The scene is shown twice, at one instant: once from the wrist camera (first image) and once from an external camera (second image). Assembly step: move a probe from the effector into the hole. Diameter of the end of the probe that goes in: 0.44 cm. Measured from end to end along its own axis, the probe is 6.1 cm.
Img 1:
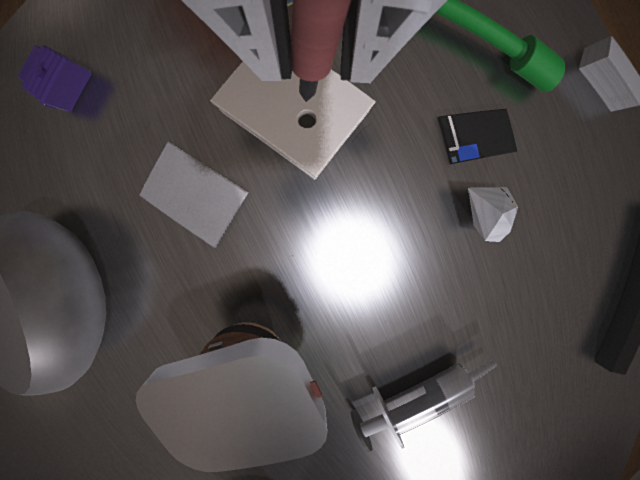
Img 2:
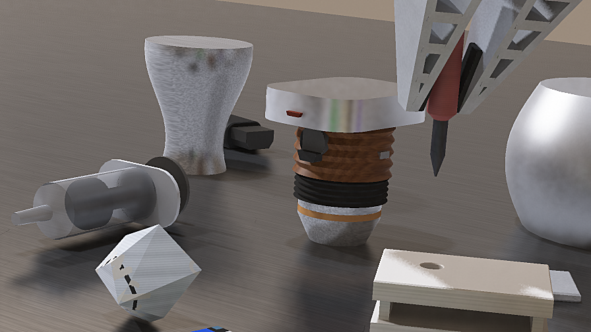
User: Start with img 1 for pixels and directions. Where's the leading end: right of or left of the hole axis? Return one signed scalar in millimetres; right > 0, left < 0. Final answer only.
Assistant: 0.0
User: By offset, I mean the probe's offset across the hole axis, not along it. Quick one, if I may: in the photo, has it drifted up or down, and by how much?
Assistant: Down, 2.1 mm
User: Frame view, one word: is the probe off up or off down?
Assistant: down
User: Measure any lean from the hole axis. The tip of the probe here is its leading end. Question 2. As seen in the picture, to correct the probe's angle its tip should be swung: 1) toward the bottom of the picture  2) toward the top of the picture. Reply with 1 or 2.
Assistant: 2
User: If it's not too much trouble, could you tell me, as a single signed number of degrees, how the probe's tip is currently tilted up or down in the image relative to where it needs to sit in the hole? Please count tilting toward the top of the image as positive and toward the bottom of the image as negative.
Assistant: -5.8°
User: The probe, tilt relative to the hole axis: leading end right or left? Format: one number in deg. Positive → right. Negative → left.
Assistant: -3.6
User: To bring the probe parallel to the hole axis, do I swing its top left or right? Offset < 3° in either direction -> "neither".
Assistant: left
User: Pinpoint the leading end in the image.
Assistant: [306, 100]
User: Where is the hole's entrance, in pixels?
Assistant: [306, 119]
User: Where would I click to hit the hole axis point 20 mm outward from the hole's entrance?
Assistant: [306, 101]
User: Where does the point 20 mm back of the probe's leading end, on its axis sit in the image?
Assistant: [311, 63]
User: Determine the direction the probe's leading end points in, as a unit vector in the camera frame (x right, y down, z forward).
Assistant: [-0.10, -0.03, 0.99]
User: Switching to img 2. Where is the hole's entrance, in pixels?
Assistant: [431, 265]
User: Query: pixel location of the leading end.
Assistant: [435, 176]
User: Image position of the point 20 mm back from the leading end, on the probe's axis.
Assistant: [441, 111]
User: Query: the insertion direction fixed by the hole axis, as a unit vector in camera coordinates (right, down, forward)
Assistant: [-0.06, 0.98, 0.20]
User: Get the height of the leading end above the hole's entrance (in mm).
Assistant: 27.0
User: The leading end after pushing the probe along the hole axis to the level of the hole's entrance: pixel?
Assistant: [428, 263]
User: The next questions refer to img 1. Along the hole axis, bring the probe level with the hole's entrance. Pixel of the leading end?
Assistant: [306, 124]
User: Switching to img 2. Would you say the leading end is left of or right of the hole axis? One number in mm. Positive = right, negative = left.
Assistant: -1.2
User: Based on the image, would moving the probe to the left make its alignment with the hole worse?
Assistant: Yes
